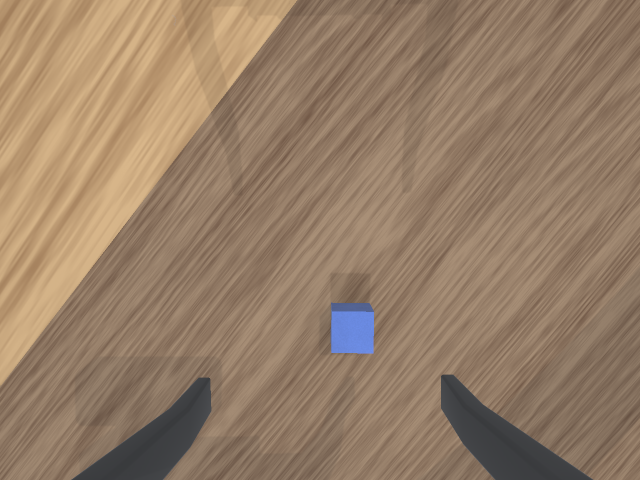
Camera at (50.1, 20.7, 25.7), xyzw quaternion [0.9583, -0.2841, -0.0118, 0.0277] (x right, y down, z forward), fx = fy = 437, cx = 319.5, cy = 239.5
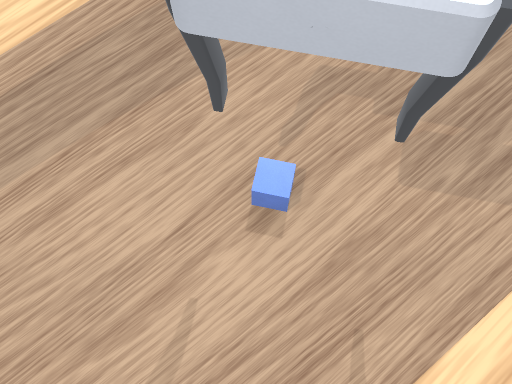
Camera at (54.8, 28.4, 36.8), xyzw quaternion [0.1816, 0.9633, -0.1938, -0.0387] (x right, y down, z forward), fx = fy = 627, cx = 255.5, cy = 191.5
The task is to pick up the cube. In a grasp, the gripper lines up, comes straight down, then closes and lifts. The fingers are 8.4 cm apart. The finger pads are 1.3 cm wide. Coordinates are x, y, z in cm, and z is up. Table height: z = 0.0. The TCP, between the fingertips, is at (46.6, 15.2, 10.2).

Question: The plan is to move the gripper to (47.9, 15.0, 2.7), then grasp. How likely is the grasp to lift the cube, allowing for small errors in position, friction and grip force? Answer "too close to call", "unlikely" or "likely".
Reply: unlikely

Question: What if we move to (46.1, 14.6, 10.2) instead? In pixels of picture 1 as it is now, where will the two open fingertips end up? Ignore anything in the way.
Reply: (207, 416) and (436, 413)

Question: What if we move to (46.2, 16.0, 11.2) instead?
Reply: (178, 394) and (424, 391)

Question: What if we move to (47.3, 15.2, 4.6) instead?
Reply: (251, 340) and (423, 338)

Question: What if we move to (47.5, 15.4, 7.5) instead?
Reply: (240, 355) and (438, 352)

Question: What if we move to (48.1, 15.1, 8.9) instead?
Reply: (251, 364) and (464, 361)

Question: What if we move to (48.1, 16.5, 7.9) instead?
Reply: (236, 328) and (439, 325)
